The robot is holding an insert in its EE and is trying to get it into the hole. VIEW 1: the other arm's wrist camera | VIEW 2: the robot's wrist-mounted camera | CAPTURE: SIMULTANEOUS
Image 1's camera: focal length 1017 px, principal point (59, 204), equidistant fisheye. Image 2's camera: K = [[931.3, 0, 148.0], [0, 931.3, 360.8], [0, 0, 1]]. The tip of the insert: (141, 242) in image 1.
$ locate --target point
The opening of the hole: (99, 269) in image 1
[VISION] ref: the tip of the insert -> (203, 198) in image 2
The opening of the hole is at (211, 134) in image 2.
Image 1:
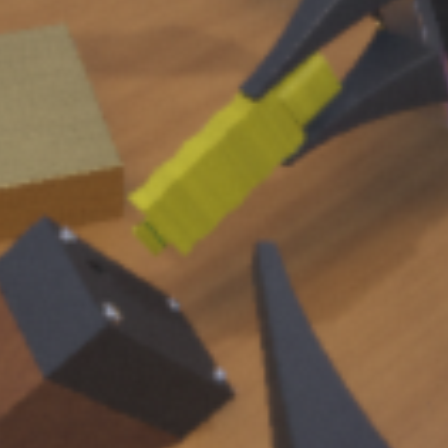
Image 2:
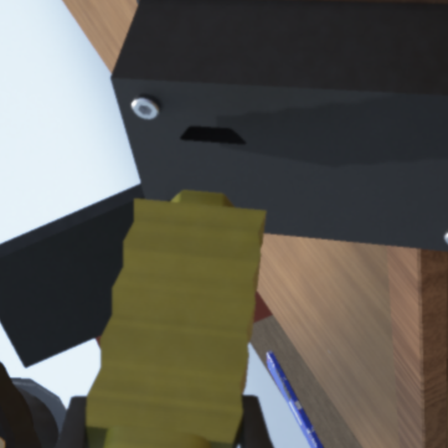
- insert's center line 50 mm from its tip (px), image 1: (283, 106)
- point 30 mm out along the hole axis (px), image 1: (186, 190)
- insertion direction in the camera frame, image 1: [-0.71, 0.66, 0.23]
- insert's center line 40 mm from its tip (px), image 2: (168, 392)
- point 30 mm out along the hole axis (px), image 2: (168, 276)
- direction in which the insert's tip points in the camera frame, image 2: [0.16, -0.79, 0.59]
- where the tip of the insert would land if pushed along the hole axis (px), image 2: (220, 141)
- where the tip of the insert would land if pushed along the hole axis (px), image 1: (104, 275)
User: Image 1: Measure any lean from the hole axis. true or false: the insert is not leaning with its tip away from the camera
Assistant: true
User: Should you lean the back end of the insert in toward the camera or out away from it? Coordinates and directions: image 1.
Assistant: toward
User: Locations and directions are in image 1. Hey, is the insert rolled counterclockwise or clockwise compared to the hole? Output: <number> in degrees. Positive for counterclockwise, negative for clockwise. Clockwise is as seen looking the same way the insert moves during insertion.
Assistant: -8
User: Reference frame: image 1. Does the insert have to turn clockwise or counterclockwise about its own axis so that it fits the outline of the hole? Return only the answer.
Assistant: counterclockwise
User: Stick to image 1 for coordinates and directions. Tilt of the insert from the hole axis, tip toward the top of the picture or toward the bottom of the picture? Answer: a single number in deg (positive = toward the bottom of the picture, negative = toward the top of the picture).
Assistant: 1
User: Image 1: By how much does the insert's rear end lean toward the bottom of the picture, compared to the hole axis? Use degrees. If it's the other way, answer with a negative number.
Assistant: -1
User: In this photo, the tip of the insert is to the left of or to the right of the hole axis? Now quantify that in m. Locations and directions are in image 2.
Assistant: right, 0.0017 m
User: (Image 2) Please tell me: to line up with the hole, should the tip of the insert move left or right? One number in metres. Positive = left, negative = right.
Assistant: 0.0017
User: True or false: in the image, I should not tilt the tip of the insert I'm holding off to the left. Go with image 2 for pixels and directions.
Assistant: True
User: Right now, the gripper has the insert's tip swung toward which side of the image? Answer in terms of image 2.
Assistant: Left
